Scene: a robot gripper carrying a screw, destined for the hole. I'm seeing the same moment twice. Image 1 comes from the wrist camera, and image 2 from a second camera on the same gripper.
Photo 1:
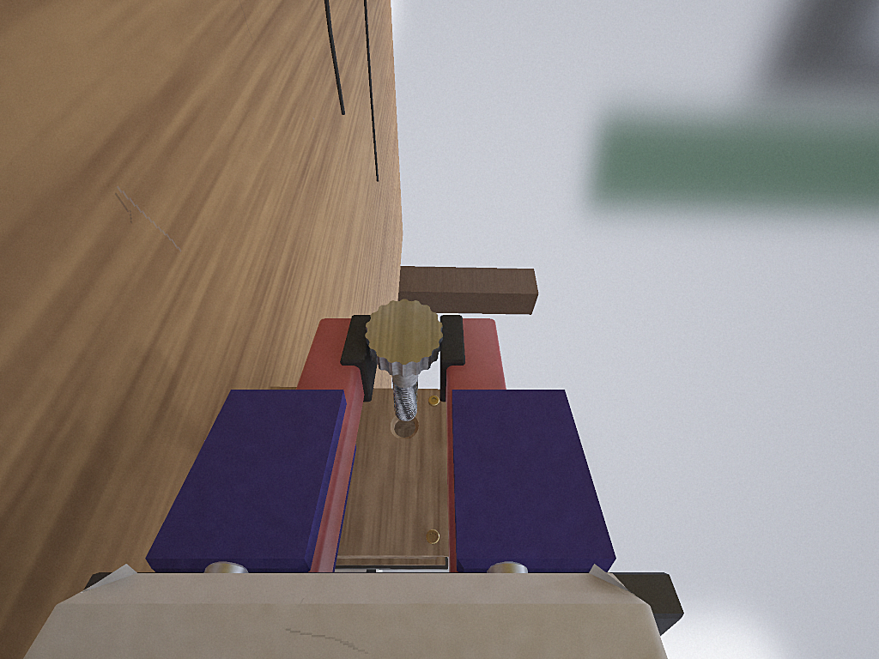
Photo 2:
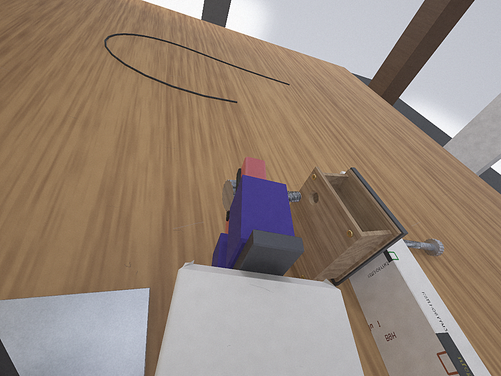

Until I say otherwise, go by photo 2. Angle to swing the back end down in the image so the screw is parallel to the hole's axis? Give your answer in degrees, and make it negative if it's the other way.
0

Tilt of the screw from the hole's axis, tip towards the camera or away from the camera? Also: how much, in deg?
2° away

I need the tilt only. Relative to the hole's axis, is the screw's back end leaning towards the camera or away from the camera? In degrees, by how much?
2° towards

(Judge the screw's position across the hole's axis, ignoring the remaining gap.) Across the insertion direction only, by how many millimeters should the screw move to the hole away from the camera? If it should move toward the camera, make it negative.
+0.9 mm

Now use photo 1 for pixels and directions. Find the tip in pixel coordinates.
(405, 411)

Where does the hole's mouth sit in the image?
(404, 425)

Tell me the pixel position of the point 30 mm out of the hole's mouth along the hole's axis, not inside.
(400, 391)

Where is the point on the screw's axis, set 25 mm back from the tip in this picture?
(405, 380)

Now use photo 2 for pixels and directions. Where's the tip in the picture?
(297, 196)

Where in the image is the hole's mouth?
(313, 197)

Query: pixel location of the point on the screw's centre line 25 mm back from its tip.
(267, 196)

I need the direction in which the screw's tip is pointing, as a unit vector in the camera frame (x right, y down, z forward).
[0.89, 0.03, 0.45]

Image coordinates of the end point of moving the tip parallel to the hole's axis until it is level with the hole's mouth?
(314, 197)

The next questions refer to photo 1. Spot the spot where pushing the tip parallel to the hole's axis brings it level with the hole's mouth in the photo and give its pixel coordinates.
(407, 426)

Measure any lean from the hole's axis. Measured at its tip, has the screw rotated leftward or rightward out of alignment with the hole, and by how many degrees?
Leftward, 2°

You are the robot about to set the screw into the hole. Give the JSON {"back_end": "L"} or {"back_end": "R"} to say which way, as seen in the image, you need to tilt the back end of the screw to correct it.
{"back_end": "L"}
